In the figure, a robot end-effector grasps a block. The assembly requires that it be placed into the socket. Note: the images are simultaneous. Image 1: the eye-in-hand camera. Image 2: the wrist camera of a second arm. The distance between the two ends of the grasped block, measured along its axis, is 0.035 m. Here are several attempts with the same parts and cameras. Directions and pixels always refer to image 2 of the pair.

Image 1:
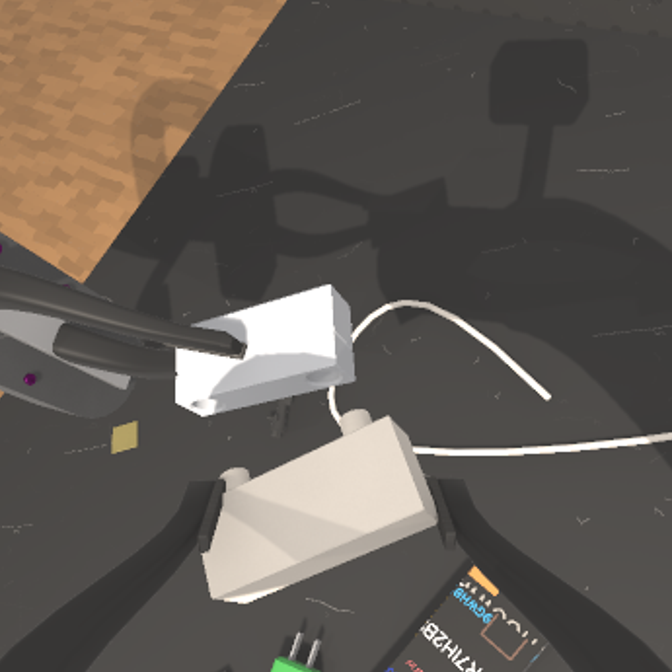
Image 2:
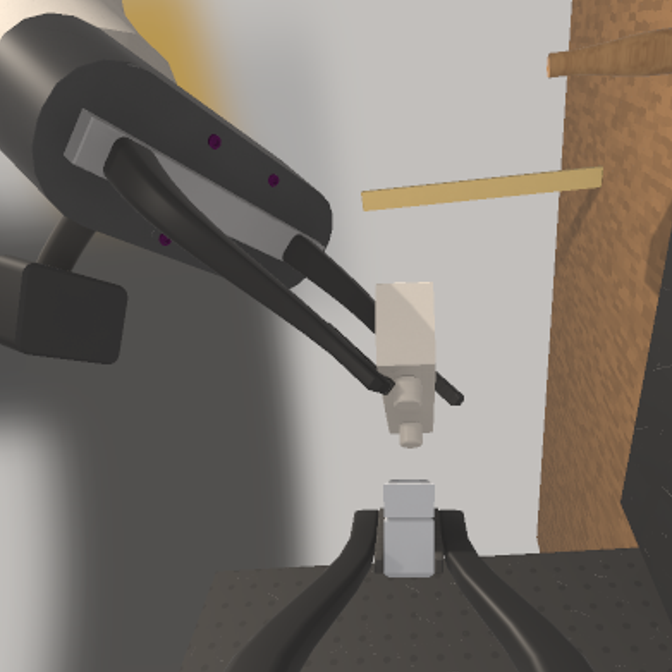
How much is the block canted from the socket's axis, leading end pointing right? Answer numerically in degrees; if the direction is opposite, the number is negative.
1

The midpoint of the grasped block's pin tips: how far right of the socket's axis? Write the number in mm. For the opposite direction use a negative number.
0.2

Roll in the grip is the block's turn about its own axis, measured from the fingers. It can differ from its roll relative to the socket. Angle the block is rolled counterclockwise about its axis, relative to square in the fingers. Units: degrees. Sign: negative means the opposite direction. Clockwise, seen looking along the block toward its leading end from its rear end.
24

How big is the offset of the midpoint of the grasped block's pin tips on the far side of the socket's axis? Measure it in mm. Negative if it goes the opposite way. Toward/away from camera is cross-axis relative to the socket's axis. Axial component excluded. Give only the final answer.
8.7

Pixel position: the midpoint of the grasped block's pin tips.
(409, 427)

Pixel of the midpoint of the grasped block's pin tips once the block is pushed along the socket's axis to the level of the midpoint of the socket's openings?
(409, 480)

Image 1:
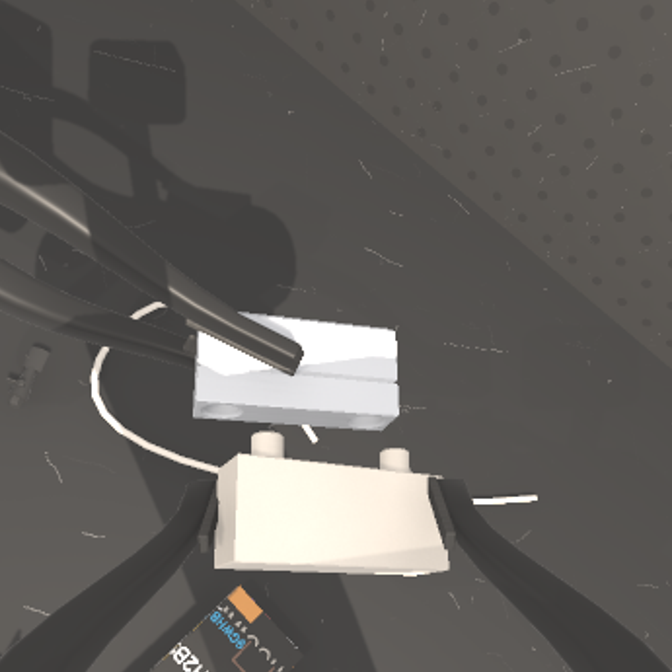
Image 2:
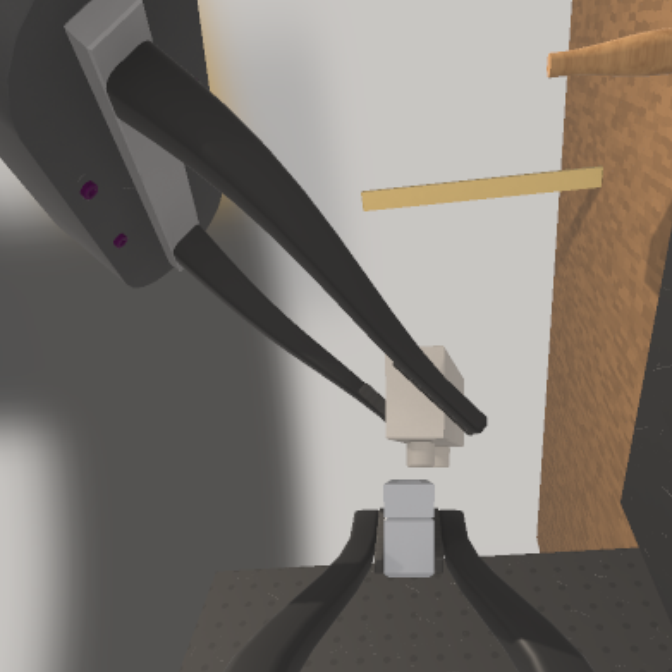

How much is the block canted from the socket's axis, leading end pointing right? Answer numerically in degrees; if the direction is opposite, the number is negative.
0

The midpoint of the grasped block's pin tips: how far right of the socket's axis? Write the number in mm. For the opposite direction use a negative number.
7.2

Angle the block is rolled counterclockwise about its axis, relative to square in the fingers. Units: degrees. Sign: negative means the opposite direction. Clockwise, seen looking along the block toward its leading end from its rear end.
-26

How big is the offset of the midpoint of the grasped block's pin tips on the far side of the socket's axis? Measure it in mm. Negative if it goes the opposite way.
12.6

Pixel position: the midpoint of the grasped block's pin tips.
(430, 467)

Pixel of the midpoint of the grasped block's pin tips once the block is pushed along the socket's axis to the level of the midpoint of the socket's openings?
(430, 480)

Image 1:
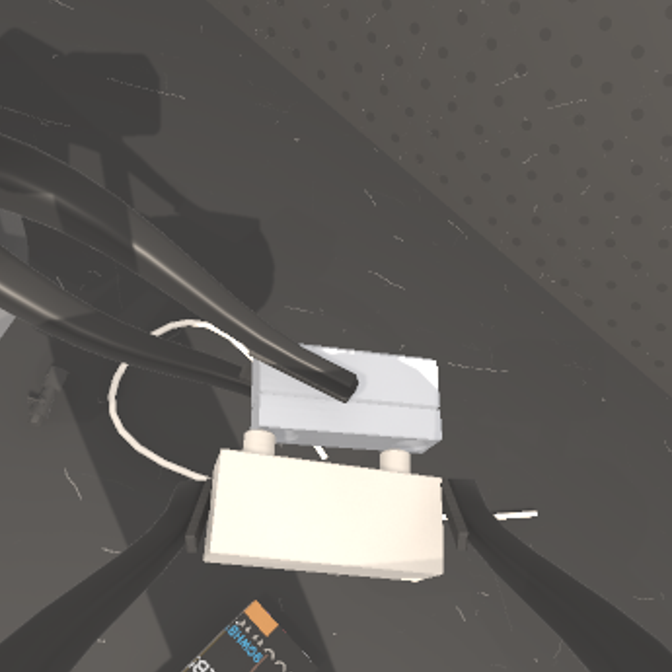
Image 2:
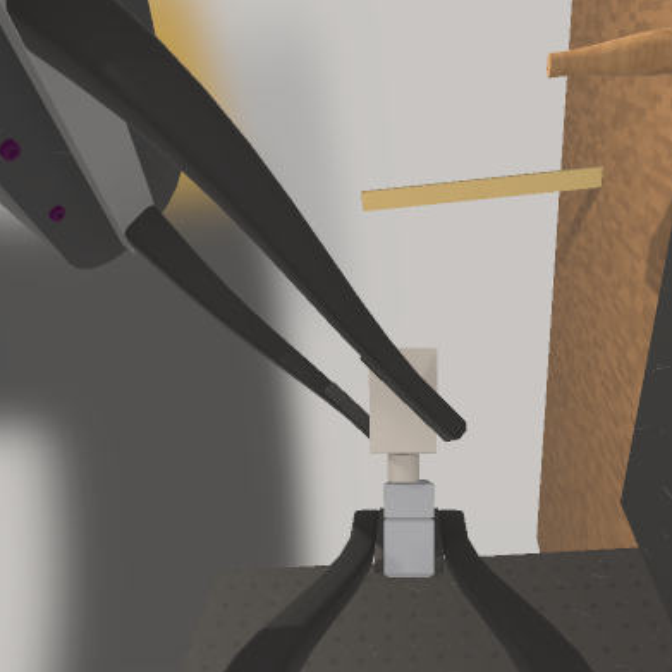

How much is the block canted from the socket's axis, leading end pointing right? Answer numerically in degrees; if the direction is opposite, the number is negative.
0

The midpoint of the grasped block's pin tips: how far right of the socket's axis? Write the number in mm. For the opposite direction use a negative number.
-1.8

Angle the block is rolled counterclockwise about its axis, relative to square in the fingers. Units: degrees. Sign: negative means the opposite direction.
-16

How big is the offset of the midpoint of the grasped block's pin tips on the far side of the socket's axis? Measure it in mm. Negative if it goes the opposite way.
-5.8

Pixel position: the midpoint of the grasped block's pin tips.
(403, 475)

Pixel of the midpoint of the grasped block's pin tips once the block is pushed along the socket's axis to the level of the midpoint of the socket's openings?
(403, 481)

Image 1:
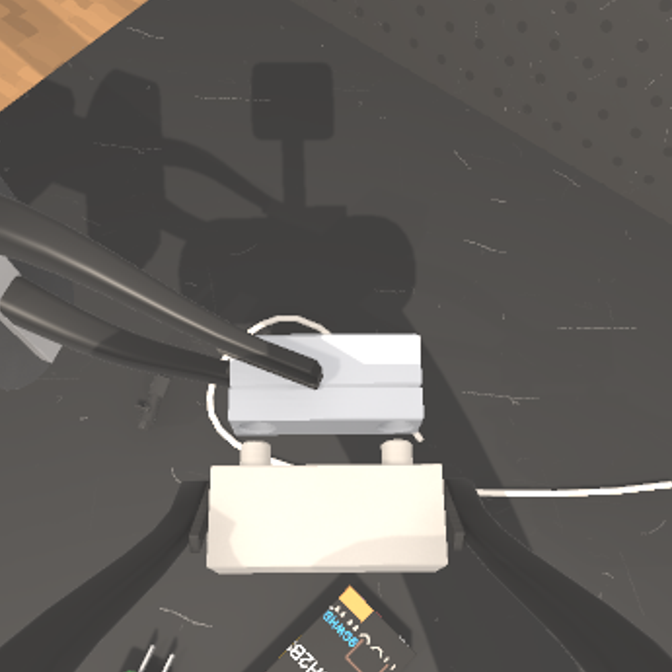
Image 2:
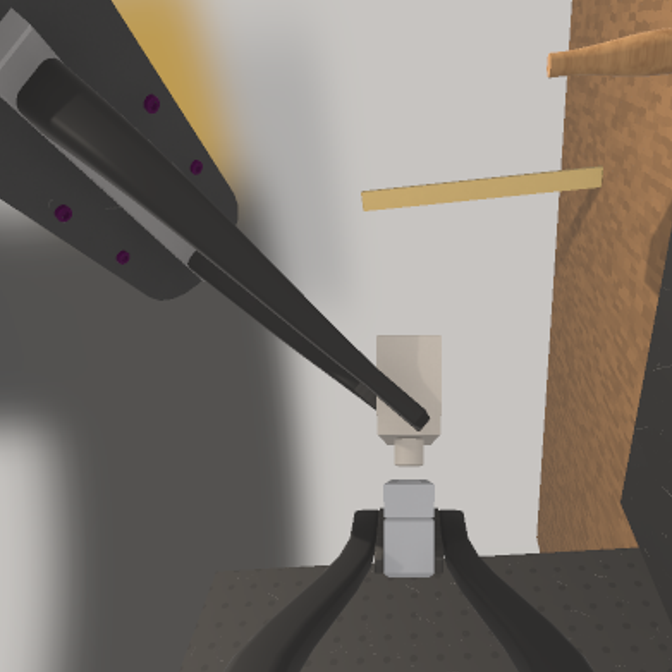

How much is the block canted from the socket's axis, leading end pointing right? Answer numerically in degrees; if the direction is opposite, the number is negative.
0

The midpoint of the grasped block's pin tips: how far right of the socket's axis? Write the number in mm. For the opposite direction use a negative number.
0.0

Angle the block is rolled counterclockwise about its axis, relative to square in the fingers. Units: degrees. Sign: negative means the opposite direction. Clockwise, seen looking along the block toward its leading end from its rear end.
0

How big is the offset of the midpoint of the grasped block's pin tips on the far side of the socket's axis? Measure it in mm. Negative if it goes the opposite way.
0.0

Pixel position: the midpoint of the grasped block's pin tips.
(409, 466)

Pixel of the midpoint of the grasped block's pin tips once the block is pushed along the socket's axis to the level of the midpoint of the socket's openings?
(409, 481)

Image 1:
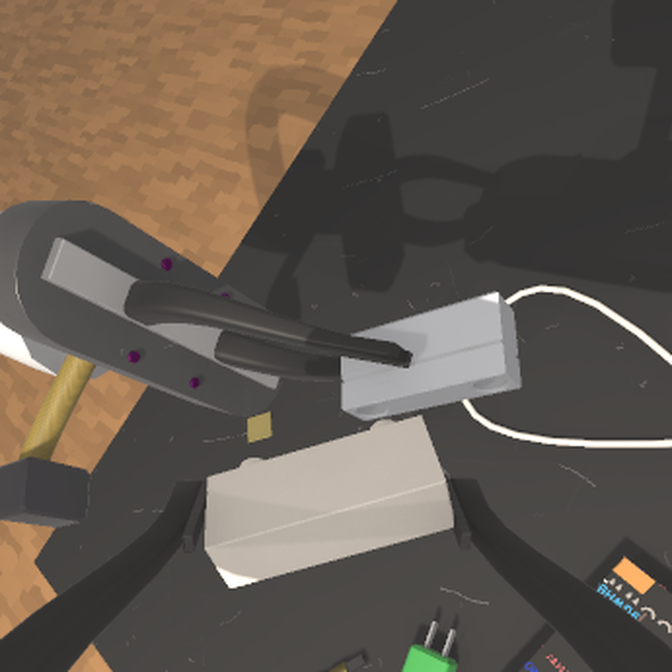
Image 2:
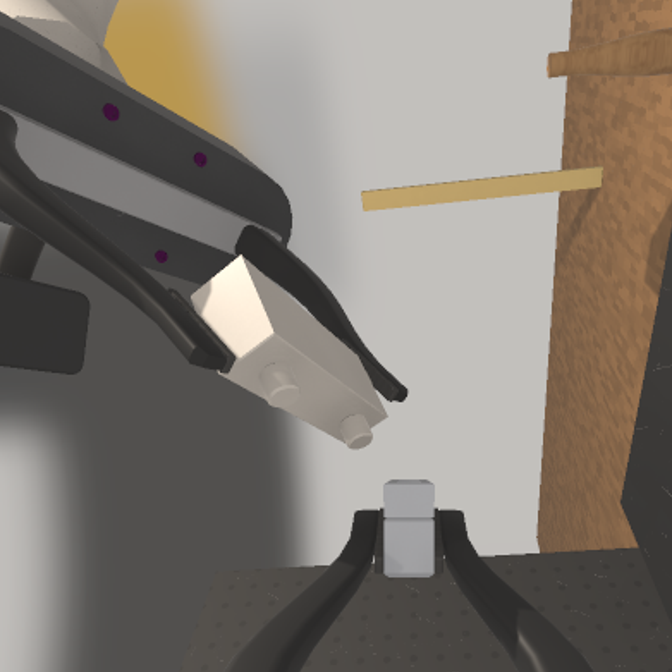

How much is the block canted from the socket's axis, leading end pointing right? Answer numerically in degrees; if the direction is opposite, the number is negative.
22

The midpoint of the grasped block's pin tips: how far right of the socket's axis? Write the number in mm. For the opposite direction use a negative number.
-24.4

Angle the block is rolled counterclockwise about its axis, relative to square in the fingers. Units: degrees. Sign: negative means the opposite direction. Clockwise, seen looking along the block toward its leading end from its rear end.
15

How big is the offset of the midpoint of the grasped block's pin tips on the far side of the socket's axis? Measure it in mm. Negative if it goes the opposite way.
-23.9

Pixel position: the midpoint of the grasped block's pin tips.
(327, 422)

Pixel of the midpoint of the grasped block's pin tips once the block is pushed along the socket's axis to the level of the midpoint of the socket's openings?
(327, 483)
